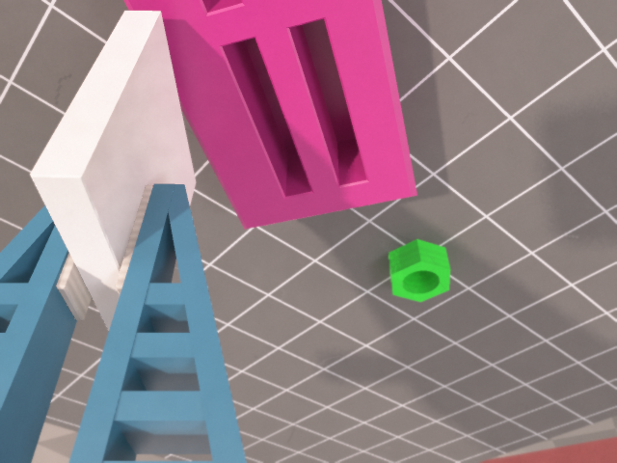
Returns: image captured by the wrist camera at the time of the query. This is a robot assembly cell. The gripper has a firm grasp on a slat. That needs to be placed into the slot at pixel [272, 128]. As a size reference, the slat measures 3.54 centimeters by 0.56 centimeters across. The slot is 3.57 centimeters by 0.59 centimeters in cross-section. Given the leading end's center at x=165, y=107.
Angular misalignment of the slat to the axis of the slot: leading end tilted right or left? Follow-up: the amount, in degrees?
1° right

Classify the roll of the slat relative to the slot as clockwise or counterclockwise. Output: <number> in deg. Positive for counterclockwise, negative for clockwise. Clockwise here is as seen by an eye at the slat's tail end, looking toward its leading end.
-16

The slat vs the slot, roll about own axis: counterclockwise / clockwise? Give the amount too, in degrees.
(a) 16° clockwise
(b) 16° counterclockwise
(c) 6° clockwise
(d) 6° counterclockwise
a

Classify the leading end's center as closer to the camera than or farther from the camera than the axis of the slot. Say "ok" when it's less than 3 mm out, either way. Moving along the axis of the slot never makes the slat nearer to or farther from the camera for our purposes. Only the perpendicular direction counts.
ok

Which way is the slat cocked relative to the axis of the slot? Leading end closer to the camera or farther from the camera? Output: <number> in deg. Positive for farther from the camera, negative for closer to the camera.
-1

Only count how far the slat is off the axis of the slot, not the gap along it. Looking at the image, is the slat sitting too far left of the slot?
Yes
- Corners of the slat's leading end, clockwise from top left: x=125, y=9, x=161, y=10, x=196, y=181, x=168, y=181
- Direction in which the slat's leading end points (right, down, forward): [0.03, -0.73, 0.68]
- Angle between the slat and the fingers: 2°
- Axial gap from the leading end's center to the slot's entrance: 2.9 mm
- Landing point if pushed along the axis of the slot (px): x=168, y=98
